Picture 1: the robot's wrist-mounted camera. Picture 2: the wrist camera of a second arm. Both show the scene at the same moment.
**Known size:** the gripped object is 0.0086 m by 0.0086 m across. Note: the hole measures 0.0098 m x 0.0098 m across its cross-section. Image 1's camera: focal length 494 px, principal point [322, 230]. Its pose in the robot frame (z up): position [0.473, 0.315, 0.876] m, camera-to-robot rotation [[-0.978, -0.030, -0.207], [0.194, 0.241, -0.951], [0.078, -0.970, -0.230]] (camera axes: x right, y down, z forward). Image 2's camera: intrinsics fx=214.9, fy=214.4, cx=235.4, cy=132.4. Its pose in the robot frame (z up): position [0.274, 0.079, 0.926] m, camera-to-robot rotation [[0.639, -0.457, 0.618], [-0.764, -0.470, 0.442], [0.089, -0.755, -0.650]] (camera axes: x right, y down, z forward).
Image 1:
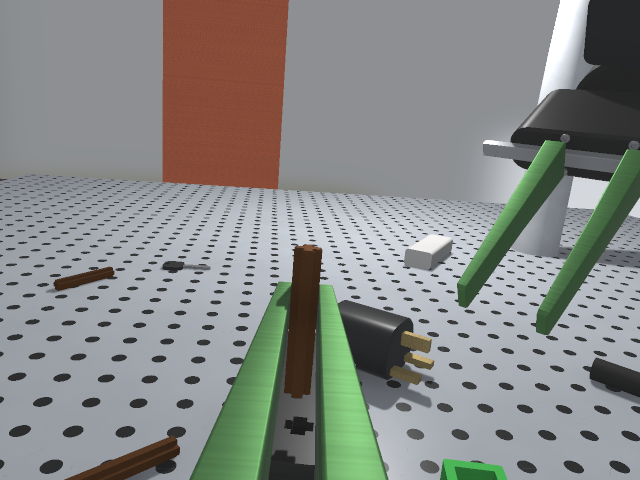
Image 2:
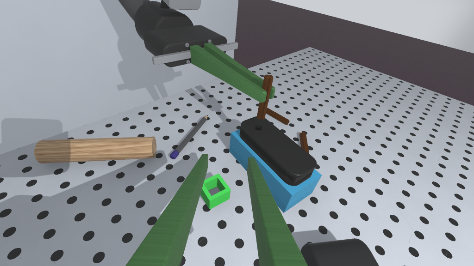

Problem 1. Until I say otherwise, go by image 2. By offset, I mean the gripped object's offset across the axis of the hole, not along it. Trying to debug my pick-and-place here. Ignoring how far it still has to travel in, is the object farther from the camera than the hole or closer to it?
Farther

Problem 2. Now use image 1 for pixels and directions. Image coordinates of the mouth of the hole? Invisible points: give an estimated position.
[299, 425]

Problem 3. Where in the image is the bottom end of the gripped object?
[297, 392]

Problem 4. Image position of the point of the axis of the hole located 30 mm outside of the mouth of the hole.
[305, 344]

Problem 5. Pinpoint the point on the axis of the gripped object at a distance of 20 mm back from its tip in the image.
[301, 336]

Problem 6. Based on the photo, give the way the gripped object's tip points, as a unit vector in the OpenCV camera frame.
[-0.08, 0.97, 0.23]

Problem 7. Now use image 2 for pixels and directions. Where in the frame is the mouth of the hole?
[258, 127]

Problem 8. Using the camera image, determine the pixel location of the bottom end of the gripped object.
[260, 117]

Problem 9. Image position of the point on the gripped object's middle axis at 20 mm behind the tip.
[263, 102]

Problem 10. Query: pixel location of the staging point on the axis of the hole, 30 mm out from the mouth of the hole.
[262, 105]

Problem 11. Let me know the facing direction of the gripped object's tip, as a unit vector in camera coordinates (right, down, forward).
[-0.08, 0.75, 0.65]

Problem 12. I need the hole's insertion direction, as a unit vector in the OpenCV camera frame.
[-0.09, 0.75, 0.65]

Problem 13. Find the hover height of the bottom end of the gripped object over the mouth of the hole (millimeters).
13.0 mm

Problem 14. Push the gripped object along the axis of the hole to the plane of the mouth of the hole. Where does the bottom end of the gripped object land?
[258, 126]

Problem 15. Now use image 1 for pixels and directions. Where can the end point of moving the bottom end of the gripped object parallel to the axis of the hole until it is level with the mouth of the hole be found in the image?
[294, 426]
